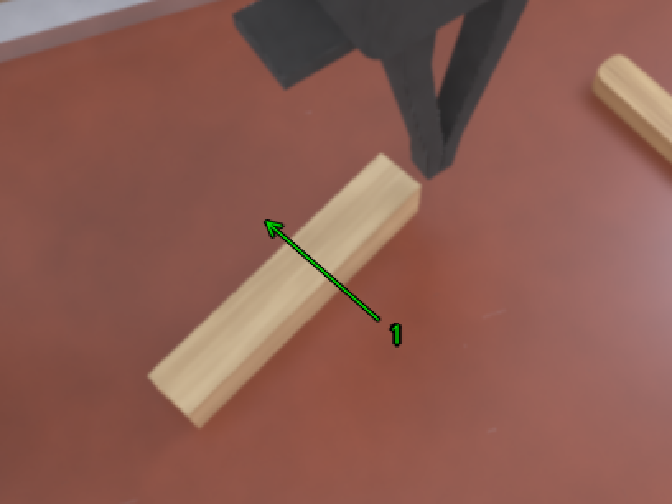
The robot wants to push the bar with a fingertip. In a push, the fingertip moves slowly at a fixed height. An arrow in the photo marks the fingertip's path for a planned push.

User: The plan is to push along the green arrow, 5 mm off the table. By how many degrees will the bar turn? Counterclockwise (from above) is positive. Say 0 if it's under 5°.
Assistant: 39
